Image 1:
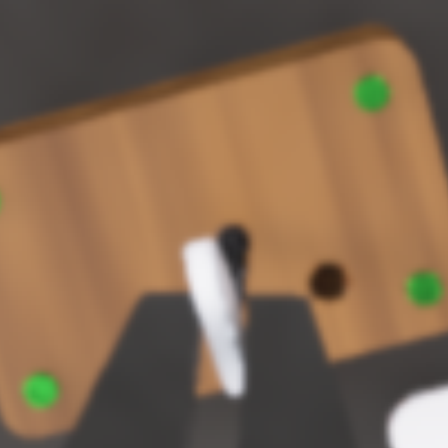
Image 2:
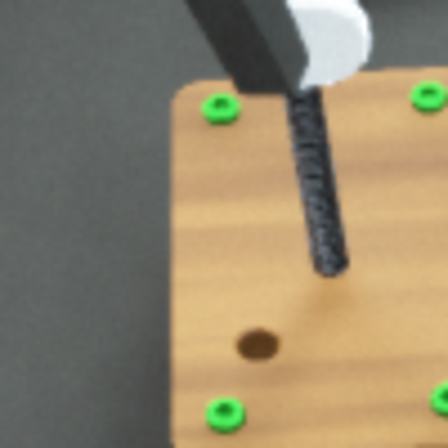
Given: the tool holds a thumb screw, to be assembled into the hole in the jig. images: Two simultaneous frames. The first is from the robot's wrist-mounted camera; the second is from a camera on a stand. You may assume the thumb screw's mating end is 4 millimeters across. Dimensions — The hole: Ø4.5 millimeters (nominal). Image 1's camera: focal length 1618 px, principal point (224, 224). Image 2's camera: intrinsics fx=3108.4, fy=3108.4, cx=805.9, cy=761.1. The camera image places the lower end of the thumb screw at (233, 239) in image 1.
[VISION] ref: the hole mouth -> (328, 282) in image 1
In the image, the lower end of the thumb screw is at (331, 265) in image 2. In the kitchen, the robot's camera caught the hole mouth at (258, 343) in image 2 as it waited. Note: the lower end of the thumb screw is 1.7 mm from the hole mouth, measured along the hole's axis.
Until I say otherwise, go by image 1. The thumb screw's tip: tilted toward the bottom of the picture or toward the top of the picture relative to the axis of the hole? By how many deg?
up, 2 degrees
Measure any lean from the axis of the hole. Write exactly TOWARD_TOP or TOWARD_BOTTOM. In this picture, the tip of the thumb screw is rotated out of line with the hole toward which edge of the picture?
TOWARD_TOP
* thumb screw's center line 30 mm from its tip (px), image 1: (222, 314)
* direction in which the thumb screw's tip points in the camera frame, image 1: [0.04, -0.22, 0.97]
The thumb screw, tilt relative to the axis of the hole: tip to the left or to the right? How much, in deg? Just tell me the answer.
0 degrees
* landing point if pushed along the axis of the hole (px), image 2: (332, 277)
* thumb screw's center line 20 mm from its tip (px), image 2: (307, 123)
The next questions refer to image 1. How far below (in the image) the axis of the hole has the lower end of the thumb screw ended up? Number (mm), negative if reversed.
-5.2
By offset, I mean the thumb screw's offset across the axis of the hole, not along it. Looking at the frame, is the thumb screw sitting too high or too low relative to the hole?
Too high
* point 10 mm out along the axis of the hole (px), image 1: (330, 304)
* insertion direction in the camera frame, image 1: [0.04, -0.20, 0.98]
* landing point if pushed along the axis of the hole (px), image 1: (233, 236)
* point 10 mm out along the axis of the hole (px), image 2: (247, 275)
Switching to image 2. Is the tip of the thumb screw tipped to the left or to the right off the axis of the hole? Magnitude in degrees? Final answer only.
right, 1 degree
